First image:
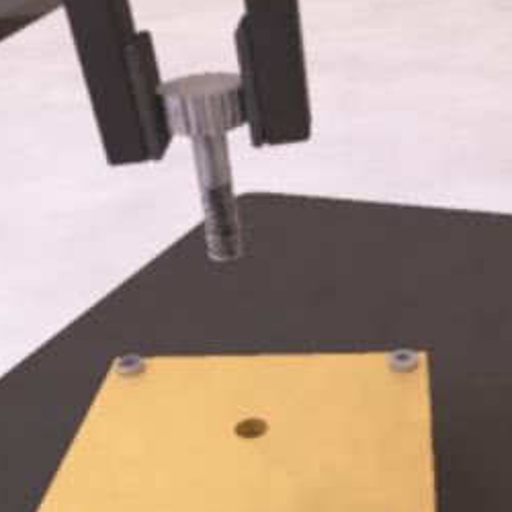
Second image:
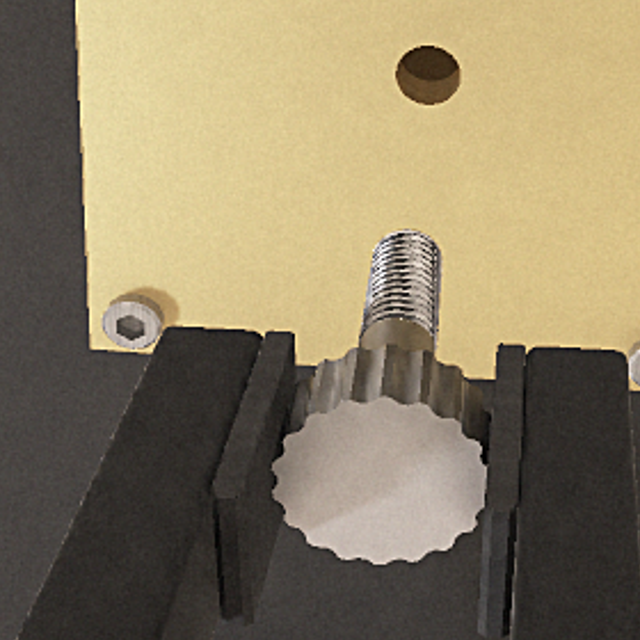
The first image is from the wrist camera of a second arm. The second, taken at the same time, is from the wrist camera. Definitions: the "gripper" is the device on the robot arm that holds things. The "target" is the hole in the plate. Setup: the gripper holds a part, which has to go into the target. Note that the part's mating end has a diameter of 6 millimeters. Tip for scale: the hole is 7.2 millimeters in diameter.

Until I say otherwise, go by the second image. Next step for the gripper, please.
It's lined up and straight, so slide it straight in.
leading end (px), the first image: [226, 253]
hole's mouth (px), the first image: [251, 428]
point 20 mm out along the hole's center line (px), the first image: [239, 344]
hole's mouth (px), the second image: [428, 75]
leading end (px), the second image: [407, 257]
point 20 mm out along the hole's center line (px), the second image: [418, 160]
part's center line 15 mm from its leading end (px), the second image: [395, 365]
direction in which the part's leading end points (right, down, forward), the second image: [-0.06, -0.47, 0.88]
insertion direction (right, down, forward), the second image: [-0.06, -0.47, 0.88]
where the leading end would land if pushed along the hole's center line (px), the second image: [428, 71]
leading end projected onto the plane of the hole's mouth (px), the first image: [251, 426]
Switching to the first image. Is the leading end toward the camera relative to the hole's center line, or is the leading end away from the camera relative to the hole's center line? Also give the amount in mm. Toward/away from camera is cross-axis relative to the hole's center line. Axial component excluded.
0 mm
